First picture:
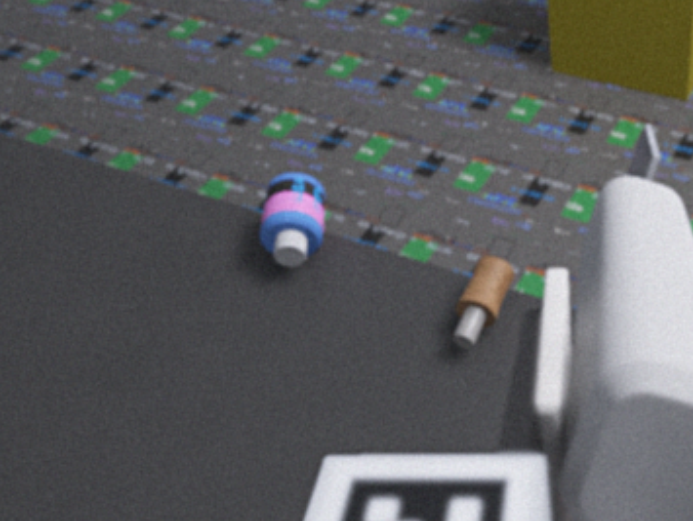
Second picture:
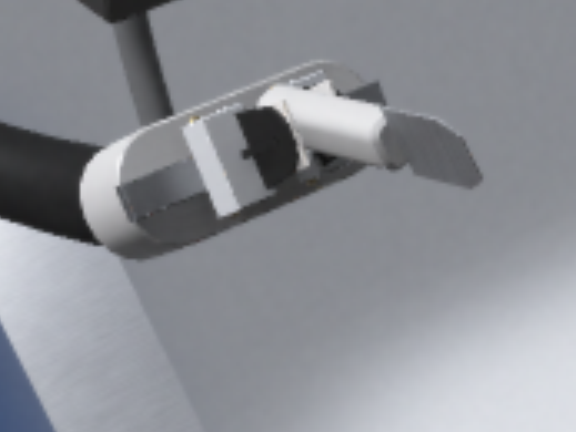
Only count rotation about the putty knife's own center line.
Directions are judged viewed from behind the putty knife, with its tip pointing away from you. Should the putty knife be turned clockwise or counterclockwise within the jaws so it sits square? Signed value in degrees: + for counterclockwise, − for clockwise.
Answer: 17.8
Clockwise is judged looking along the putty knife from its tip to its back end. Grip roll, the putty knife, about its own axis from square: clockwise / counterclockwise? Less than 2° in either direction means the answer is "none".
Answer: counterclockwise
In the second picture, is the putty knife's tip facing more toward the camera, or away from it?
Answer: toward
